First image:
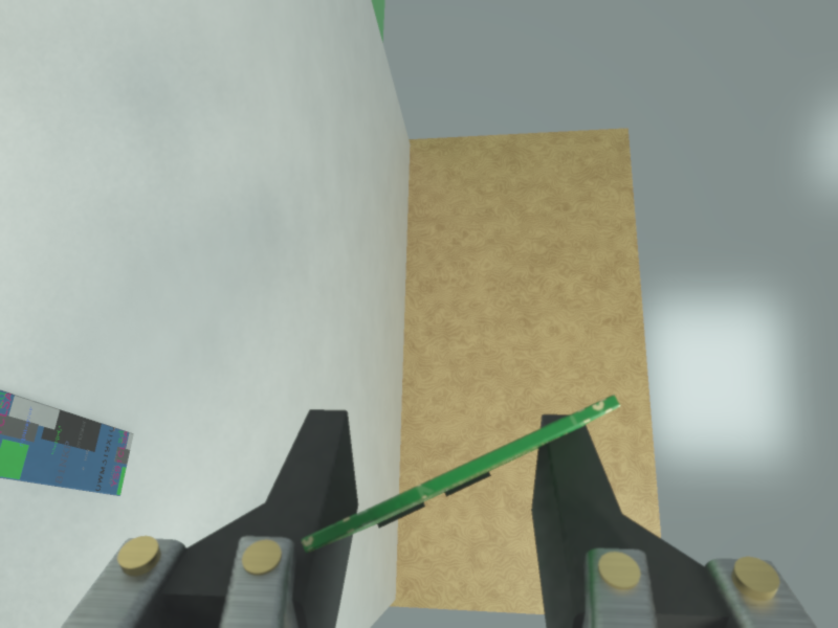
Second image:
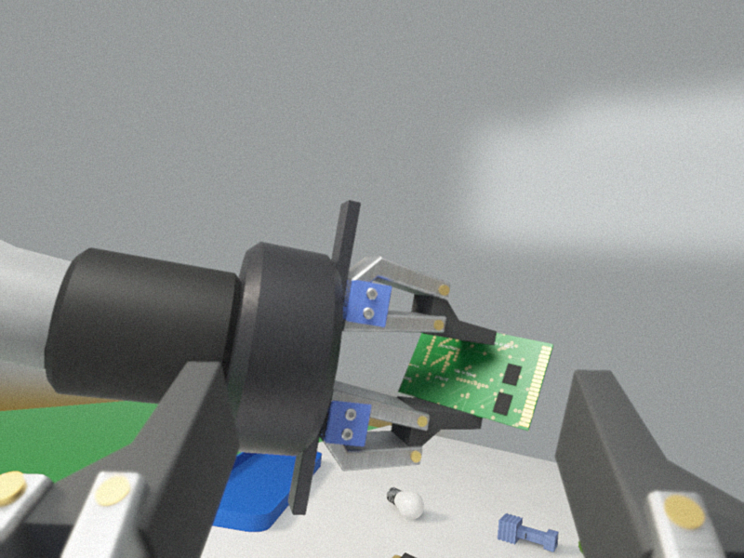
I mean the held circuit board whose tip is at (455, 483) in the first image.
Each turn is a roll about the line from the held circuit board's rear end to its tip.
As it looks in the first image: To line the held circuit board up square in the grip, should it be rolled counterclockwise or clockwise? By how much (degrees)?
26° clockwise
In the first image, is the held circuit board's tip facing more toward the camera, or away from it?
Away
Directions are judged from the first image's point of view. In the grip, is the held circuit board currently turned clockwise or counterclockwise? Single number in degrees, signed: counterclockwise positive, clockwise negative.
26
